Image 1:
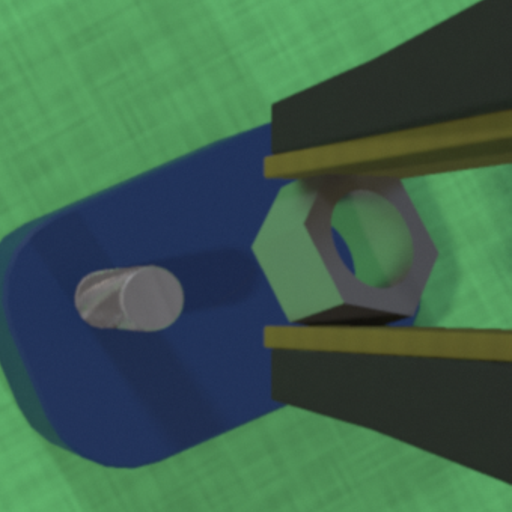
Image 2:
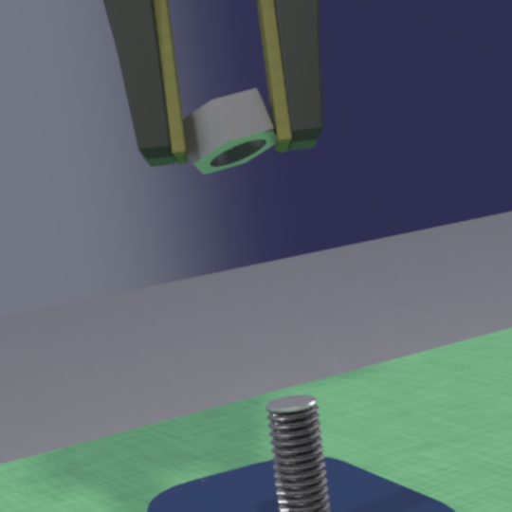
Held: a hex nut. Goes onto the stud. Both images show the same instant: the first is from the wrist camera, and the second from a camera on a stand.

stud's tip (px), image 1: (152, 298)
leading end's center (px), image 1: (316, 261)
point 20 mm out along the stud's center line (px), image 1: (214, 298)
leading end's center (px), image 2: (238, 153)
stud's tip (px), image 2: (291, 401)
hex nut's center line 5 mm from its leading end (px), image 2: (225, 122)
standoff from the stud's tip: 37.3 mm
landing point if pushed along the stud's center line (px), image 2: (268, 399)
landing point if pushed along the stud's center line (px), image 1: (176, 271)
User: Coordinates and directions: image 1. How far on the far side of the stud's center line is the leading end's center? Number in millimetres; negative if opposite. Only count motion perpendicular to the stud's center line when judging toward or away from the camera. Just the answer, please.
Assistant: 3.0
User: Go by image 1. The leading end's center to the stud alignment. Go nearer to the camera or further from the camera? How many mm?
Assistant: nearer, 3.0 mm
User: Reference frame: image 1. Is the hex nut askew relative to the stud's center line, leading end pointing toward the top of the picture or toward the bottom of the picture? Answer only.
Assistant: down
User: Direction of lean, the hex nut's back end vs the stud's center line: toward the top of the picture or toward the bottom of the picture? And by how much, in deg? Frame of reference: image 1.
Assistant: up, 15°
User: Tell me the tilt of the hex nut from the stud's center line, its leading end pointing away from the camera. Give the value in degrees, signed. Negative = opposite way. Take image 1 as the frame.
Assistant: -19
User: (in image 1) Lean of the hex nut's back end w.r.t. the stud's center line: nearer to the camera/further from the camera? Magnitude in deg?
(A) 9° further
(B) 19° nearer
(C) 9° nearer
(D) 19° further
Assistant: D
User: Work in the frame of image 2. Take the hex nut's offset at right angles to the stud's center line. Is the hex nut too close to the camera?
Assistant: No.
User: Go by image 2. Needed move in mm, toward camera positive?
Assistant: 2.8 mm
